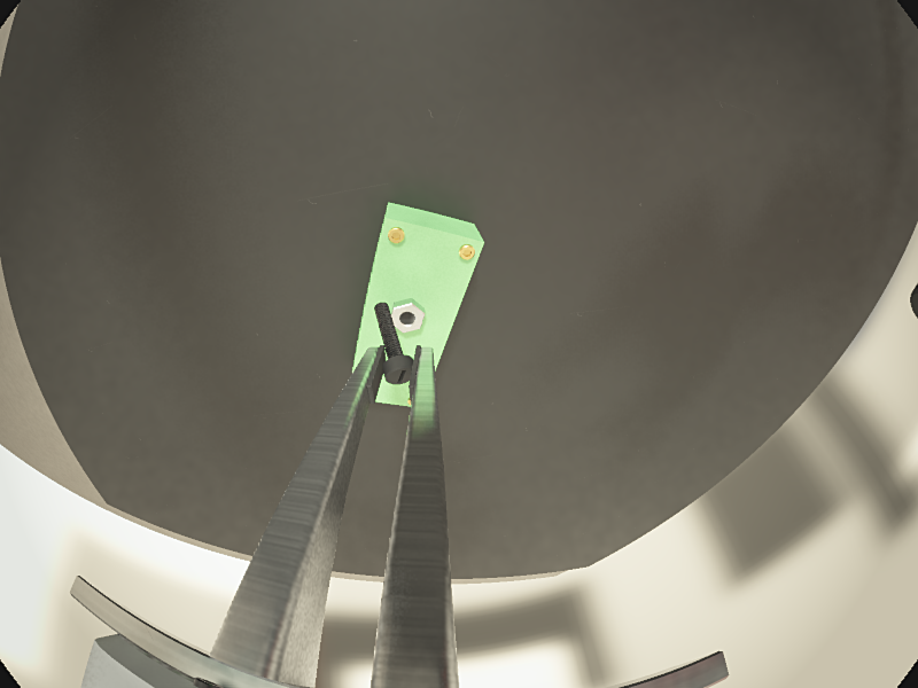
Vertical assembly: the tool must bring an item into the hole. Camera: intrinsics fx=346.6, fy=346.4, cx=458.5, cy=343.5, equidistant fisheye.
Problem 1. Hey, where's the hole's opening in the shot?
(407, 319)
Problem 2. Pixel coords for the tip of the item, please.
(381, 306)
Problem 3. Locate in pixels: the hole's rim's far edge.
(407, 325)
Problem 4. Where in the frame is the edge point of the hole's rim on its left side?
(399, 318)
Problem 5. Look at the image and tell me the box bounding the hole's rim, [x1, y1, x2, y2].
[399, 312, 415, 325]
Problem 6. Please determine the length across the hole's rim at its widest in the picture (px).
16 px
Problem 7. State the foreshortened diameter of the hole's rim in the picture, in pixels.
13 px
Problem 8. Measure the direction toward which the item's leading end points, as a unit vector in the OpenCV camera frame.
[-0.34, -0.78, 0.53]
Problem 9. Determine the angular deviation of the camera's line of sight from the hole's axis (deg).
34°
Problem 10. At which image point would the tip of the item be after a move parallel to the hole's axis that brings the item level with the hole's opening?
(381, 302)
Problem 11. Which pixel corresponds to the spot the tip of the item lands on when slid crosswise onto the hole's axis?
(407, 323)
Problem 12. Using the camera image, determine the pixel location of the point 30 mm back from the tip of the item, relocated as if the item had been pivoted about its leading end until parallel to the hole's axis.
(377, 355)
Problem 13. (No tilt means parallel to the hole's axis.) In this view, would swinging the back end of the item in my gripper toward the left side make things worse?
No
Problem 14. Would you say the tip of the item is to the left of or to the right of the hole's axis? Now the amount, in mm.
Left, 10.8 mm
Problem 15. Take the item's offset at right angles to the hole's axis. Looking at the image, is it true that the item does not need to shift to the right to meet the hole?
No
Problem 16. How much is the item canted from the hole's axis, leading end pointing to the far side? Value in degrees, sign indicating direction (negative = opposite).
-15
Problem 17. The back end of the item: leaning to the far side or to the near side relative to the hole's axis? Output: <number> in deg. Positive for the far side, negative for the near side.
+15
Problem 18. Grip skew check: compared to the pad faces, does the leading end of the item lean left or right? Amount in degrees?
Left, 20°
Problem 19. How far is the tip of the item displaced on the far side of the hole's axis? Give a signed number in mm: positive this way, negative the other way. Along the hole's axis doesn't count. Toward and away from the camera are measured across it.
-7.6
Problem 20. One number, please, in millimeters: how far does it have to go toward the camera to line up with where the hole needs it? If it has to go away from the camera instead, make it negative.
-7.6 mm
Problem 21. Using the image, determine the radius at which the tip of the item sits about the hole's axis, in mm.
13.2 mm
